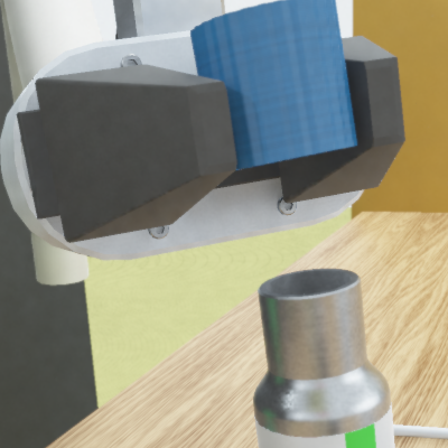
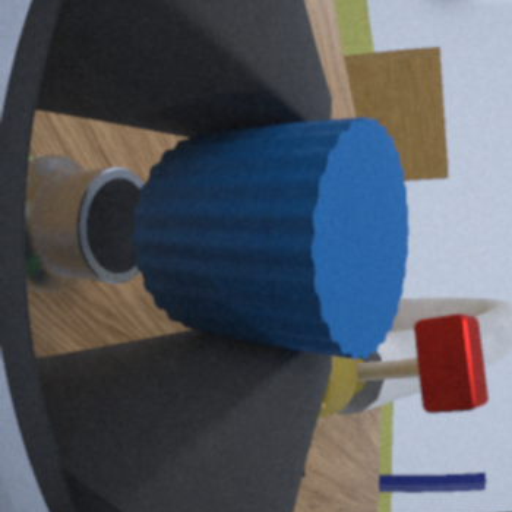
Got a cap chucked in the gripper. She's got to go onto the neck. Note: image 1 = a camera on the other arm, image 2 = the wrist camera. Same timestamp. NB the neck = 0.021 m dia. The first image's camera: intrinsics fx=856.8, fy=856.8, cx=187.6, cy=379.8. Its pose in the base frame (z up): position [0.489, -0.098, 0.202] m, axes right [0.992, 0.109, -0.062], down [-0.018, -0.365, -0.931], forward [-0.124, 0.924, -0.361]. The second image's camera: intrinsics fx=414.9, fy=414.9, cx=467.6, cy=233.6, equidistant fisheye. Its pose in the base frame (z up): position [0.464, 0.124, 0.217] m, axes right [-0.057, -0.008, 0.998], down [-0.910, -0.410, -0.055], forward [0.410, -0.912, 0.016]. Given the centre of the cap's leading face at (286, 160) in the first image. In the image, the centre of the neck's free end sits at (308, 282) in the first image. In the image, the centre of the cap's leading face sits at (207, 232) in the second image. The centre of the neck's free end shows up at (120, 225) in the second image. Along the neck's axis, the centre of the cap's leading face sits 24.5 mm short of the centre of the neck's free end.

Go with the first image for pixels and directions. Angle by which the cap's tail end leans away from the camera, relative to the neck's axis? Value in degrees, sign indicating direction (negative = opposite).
7.7
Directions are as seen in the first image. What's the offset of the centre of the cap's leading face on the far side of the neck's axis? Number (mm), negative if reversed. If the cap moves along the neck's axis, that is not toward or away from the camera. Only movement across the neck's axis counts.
3.0
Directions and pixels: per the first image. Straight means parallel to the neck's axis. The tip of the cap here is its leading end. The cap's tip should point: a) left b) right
a
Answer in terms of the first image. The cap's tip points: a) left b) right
b
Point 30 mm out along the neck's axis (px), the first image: (292, 131)
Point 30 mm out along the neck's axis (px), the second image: (250, 230)
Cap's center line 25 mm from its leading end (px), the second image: (357, 238)
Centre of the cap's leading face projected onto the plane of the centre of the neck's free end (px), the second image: (107, 228)
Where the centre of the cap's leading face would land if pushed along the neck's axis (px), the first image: (299, 279)
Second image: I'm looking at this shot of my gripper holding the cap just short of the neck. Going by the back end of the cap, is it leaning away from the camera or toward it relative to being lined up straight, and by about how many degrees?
Toward the camera, 8.4°
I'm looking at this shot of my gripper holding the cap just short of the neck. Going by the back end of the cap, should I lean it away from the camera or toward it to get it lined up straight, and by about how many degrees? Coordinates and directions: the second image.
Away from the camera, 8.4°
